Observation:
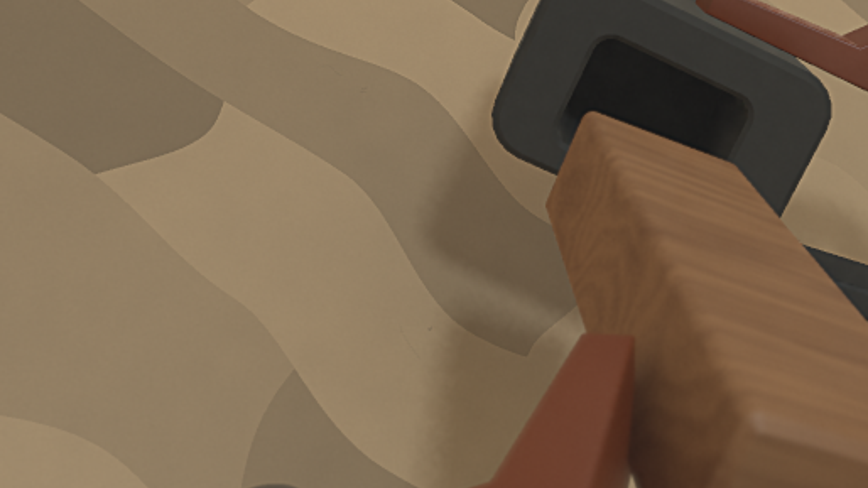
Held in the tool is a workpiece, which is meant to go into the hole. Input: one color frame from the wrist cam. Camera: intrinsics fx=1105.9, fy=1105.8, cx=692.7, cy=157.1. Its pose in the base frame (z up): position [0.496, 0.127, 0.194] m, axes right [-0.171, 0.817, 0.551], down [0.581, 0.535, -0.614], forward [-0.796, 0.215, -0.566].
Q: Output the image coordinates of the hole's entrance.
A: [653, 122]
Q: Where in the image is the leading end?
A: [641, 185]
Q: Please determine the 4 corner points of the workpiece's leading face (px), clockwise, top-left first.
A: [589, 116], [729, 168], [691, 251], [551, 203]
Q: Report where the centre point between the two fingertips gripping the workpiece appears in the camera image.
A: [795, 411]
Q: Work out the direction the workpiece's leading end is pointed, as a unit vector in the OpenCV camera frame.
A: [-0.24, -0.32, 0.92]
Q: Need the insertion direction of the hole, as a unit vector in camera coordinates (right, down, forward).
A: [-0.09, -0.25, 0.96]
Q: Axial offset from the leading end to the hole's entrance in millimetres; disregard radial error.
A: Unclear when looking along the axis: roughly 17 to 39 mm. A look from the side would help.
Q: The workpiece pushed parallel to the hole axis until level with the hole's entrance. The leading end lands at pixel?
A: [635, 145]
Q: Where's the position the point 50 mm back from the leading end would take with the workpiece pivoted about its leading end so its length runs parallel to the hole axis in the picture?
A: [659, 299]
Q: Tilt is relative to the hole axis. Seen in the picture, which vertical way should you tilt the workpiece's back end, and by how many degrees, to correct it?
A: Up, 4°
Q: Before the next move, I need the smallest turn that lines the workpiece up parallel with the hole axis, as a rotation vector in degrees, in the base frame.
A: [4, 1, -9]
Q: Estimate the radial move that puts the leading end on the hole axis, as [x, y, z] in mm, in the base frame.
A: [-2.4, 0.4, 5.0]
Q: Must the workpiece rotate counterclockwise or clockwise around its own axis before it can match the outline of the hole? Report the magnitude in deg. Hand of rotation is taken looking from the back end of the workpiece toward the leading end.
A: Clockwise, 2°
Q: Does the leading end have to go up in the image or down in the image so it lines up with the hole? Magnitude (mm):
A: Up, 4.3 mm
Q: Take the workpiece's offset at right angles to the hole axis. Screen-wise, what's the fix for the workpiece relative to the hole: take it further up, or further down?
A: Take it further up on the screen.
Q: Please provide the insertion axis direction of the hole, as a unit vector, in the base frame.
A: [-0.90, 0.00, -0.44]
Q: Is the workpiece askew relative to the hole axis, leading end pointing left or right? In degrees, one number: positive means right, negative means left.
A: -9
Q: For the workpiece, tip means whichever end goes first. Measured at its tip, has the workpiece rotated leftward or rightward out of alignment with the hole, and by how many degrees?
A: Leftward, 9°
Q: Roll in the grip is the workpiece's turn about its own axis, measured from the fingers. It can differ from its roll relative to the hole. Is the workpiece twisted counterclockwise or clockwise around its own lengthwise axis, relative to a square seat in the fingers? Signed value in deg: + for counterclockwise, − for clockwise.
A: -24
